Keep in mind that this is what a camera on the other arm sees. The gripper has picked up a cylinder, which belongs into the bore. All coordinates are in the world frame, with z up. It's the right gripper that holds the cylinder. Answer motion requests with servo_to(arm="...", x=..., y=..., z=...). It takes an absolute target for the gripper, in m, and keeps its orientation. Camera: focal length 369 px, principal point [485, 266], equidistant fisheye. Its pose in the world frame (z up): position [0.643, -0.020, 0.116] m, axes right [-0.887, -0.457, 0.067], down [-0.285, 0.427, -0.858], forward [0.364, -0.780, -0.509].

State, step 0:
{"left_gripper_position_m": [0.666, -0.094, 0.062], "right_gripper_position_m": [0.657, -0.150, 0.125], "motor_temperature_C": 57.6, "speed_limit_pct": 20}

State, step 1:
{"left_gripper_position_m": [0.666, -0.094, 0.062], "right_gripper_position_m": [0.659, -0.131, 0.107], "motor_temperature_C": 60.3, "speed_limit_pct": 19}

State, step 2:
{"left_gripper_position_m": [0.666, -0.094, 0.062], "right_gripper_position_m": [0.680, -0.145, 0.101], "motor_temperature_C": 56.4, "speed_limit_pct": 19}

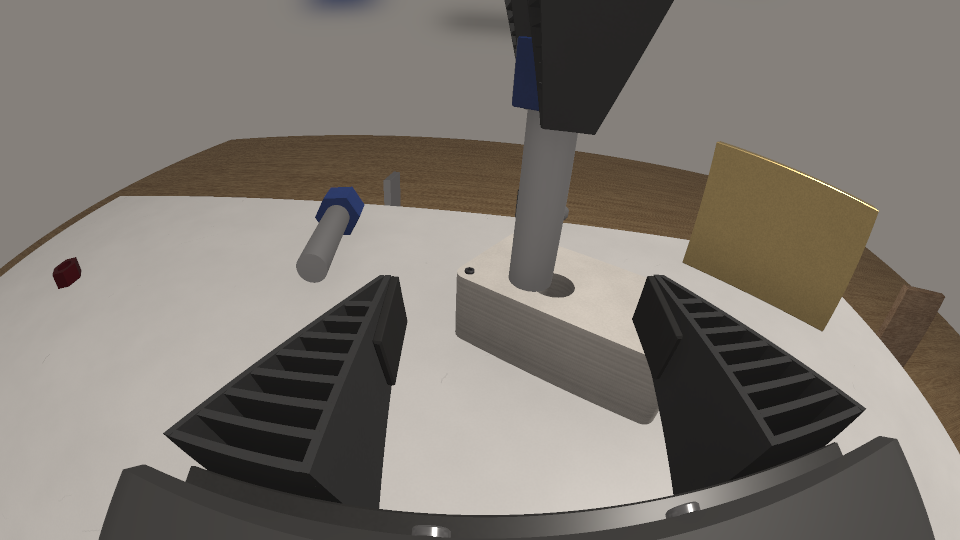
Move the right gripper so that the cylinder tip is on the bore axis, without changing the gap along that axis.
servo_to(arm="right", x=0.670, y=-0.147, z=0.101)

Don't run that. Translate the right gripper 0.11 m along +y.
servo_to(arm="right", x=0.680, y=-0.035, z=0.101)
